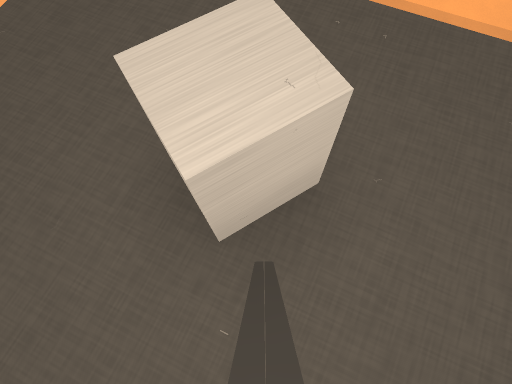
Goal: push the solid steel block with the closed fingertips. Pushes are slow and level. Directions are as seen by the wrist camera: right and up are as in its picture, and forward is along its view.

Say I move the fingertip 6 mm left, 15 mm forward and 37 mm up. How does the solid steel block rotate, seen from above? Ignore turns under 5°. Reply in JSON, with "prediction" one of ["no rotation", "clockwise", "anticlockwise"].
{"prediction": "no rotation"}

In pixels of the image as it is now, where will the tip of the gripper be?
(244, 151)

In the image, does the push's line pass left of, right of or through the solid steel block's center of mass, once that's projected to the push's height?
Through it
